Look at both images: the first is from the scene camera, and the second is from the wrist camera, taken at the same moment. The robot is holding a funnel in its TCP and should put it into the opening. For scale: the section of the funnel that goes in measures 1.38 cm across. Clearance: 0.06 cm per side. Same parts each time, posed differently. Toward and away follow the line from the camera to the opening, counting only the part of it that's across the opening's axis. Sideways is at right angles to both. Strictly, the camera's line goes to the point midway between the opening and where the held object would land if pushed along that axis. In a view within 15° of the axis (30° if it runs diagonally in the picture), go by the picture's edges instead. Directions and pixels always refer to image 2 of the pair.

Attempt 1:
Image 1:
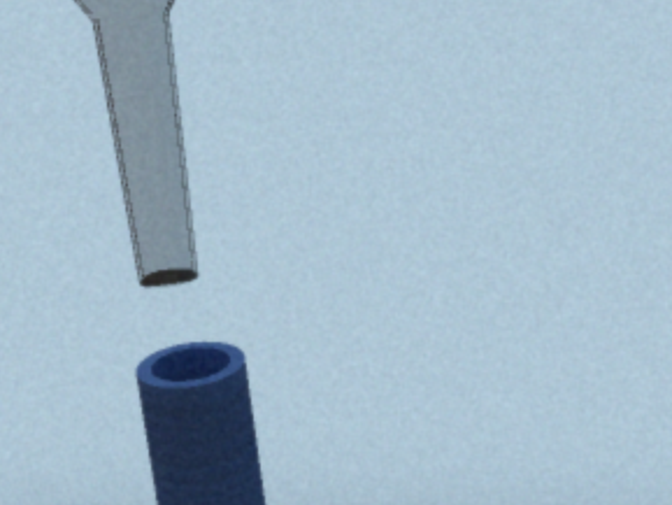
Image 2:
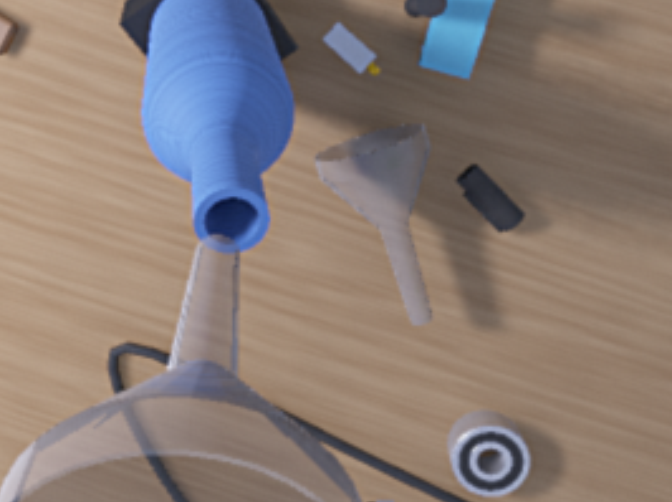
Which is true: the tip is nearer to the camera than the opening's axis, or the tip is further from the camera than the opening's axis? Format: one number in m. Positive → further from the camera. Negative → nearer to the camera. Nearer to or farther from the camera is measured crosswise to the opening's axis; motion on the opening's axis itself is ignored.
-0.001

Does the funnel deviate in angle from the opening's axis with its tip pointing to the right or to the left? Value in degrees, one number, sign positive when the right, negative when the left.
6

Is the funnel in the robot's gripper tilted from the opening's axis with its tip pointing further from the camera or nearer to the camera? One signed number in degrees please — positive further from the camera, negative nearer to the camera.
4
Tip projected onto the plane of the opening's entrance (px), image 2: (215, 220)

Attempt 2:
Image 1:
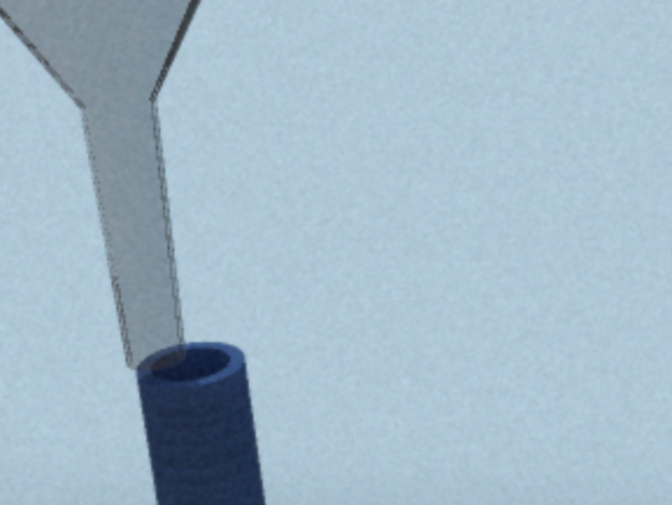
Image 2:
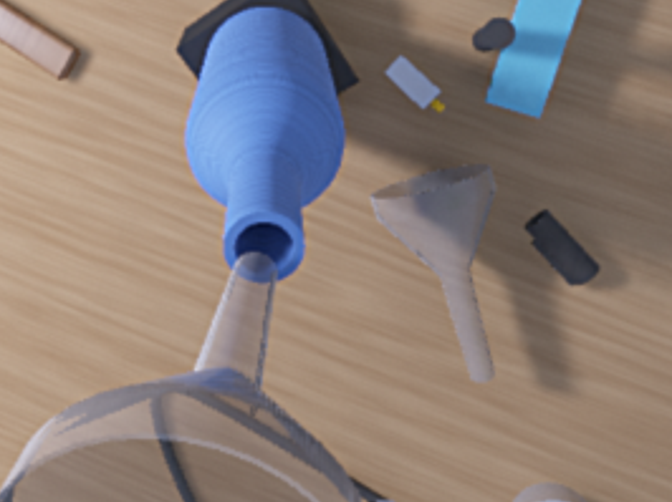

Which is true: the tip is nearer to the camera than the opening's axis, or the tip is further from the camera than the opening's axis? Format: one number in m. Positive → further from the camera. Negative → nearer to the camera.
0.006

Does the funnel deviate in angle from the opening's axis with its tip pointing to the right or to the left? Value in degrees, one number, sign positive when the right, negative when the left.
6

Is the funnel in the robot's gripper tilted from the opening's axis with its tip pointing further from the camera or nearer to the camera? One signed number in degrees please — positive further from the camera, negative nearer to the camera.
3
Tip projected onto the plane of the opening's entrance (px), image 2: (255, 268)

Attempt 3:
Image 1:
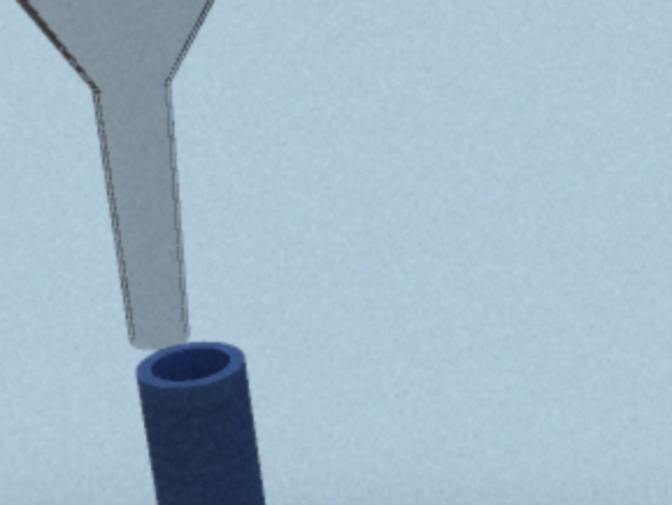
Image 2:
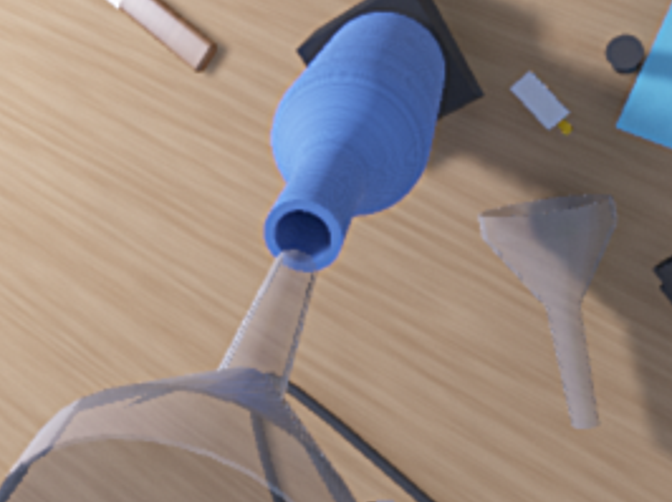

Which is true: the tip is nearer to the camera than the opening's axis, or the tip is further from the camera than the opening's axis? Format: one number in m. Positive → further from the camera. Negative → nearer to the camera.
0.005

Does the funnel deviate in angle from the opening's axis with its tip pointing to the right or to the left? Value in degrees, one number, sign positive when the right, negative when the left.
-2

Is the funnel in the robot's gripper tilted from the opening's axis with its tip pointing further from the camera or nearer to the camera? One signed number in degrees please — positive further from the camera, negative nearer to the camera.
2
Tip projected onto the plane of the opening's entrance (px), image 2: (302, 255)

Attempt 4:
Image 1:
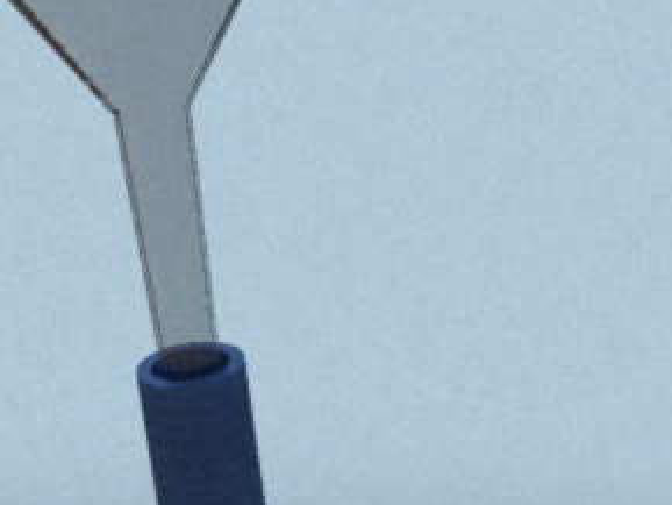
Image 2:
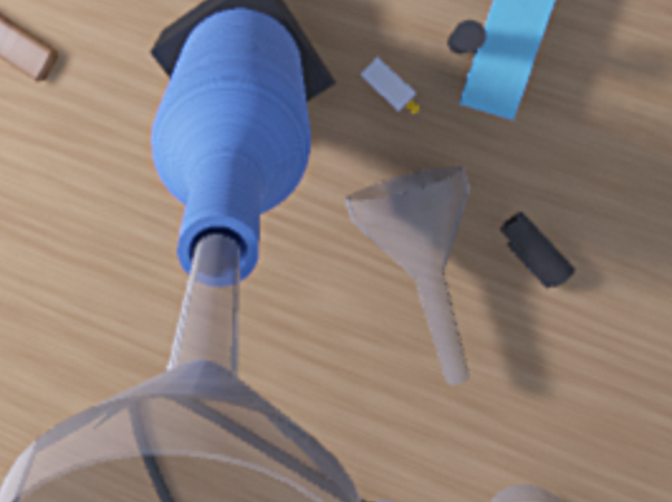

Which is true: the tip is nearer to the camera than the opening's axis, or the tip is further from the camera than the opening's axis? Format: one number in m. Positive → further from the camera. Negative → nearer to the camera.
0.000

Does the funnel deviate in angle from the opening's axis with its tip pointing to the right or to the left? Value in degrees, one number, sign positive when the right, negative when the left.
0

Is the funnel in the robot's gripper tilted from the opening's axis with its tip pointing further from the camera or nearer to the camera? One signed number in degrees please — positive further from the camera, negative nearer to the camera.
0
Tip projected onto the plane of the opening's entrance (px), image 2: (218, 251)

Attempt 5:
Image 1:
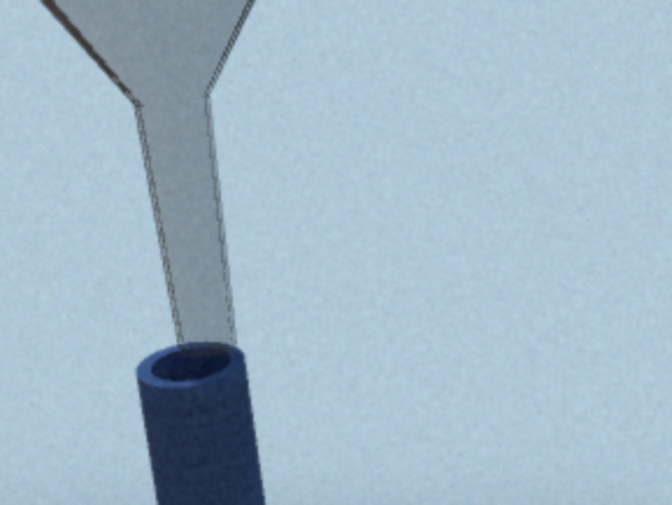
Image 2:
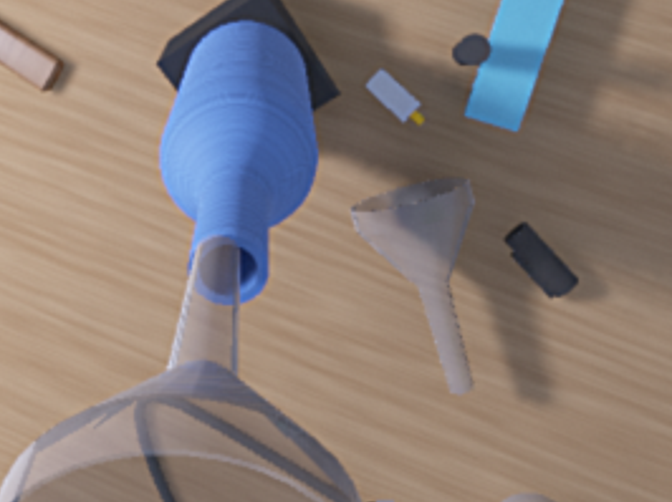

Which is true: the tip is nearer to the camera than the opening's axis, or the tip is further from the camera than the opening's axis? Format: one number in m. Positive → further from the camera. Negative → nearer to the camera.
-0.005

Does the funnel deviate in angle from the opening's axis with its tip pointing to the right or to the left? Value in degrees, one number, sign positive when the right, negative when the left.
0

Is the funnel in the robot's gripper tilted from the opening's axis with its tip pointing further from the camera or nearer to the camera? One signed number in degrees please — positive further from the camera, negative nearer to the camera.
0
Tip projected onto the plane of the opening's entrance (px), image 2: (218, 251)

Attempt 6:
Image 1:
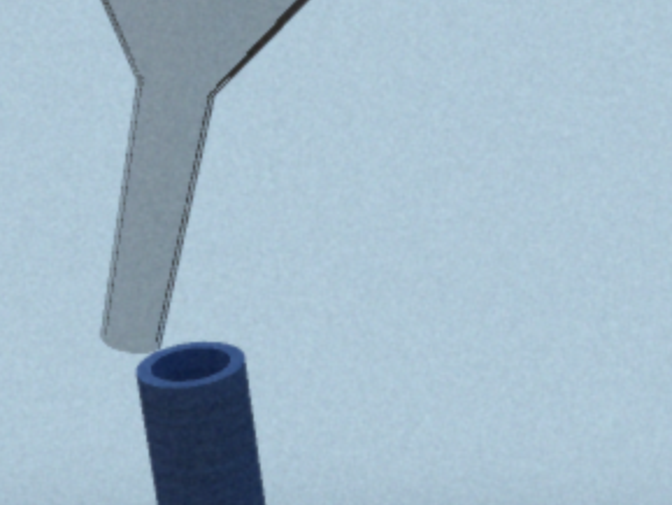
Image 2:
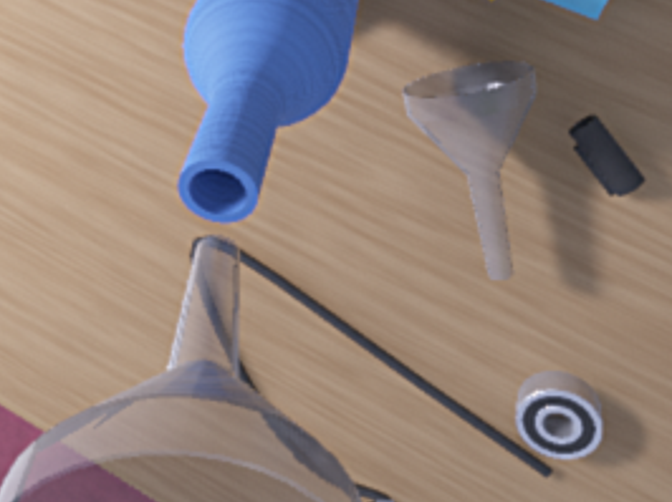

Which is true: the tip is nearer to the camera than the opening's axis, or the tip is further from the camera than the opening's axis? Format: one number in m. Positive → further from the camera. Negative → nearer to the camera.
0.011

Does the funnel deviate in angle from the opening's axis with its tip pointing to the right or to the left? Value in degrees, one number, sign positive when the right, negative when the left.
-5

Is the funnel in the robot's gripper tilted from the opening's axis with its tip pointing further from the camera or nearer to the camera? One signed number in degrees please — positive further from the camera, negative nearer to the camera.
17
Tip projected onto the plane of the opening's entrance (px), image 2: (225, 228)
